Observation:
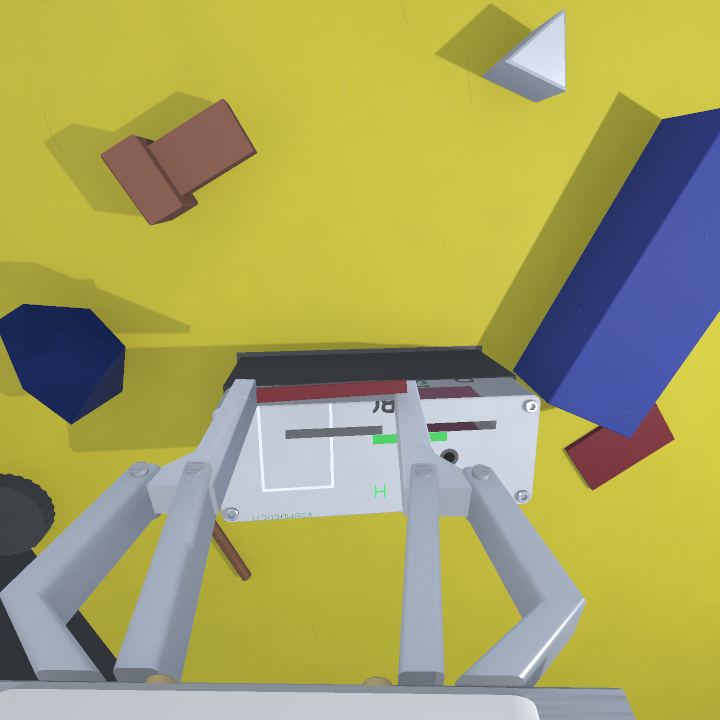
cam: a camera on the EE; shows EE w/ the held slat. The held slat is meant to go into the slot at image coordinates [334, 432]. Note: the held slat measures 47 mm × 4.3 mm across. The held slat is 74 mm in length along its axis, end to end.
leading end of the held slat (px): (309, 388)
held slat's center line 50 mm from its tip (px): (324, 389)
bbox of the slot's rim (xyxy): [284, 425, 382, 438]
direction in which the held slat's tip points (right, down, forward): [-0.21, 0.05, 0.98]
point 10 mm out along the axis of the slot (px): (335, 440)
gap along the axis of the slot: 4.8 mm
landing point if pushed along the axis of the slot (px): (309, 385)
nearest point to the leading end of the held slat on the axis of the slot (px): (334, 436)

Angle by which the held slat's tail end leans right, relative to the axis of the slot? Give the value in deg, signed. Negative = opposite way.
7

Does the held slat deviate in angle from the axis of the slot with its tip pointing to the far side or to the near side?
far side

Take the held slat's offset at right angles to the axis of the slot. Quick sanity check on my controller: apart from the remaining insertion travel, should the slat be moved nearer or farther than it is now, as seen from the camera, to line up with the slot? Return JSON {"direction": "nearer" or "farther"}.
{"direction": "farther"}

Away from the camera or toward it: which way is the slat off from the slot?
toward
